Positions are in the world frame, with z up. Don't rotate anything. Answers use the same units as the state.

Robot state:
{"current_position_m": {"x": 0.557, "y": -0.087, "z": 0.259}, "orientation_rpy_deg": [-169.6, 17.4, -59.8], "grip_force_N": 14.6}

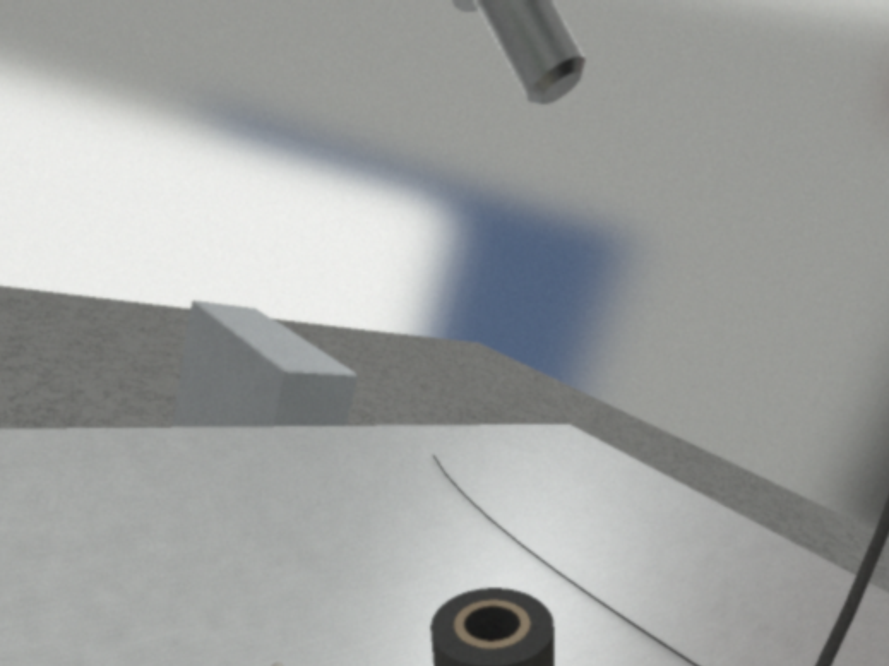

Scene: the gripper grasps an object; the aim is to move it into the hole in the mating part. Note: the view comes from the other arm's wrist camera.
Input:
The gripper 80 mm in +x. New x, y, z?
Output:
{"x": 0.637, "y": -0.087, "z": 0.259}
